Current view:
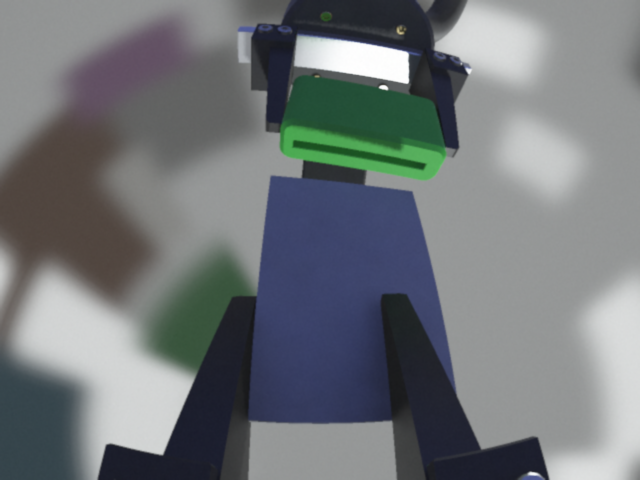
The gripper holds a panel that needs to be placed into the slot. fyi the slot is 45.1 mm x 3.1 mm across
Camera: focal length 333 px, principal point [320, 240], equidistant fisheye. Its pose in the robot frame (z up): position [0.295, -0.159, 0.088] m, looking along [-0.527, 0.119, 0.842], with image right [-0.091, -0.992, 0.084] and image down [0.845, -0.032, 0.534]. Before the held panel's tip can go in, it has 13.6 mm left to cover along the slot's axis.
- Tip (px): [343, 185]
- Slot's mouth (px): [360, 154]
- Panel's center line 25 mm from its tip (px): [349, 252]
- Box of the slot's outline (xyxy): [292, 140, 426, 170]
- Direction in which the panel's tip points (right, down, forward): [-0.02, -0.79, 0.61]
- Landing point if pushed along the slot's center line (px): [345, 154]
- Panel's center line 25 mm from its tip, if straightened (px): [338, 257]
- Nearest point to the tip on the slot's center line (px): [360, 185]
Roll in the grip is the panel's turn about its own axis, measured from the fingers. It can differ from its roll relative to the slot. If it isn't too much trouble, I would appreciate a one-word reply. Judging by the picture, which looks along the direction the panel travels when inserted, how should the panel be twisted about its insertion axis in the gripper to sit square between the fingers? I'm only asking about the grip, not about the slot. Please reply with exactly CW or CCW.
CCW
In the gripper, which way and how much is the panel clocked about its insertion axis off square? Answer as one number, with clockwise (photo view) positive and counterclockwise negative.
9°
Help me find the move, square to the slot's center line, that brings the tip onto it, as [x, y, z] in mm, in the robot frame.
[0.0, -5.1, 0.1]
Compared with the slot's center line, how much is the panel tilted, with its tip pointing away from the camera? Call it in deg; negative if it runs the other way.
6
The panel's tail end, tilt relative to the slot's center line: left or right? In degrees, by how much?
6 degrees right
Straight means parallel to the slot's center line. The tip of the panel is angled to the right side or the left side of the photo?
It is angled to the left side.
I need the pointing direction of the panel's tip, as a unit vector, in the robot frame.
[-0.99, 0.11, 0.09]
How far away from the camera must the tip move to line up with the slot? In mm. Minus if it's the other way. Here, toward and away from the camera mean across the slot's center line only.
-0.1
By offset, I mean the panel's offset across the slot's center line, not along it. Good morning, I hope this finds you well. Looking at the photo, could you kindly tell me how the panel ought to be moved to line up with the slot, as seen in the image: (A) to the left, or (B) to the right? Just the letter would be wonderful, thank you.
B
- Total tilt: 9 degrees
